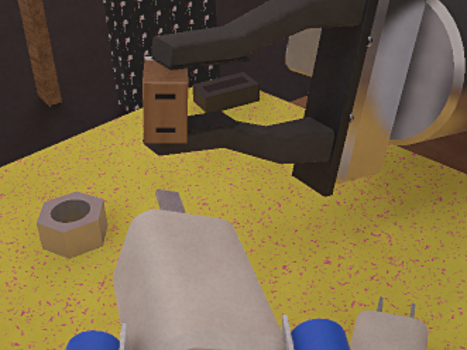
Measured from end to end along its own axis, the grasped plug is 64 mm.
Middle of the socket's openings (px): (165, 113)
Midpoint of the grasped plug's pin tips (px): (159, 211)
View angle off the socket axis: 26.7 deg
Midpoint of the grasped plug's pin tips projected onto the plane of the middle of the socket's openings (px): (162, 125)
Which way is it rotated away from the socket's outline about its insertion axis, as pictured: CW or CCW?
CW
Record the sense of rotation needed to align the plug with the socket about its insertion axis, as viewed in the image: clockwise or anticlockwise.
anticlockwise
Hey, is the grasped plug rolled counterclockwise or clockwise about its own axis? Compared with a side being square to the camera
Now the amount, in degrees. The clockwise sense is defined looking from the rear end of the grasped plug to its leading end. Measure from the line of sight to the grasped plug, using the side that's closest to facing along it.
Clockwise, 31.1 deg
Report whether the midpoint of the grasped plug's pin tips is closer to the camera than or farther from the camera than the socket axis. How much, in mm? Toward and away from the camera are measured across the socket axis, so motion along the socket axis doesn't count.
Farther, 4.5 mm
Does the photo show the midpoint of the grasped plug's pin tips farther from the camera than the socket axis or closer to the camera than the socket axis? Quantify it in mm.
Farther, 4.5 mm
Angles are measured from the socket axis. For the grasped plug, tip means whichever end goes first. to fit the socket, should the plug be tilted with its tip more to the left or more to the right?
right
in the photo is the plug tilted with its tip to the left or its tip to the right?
left
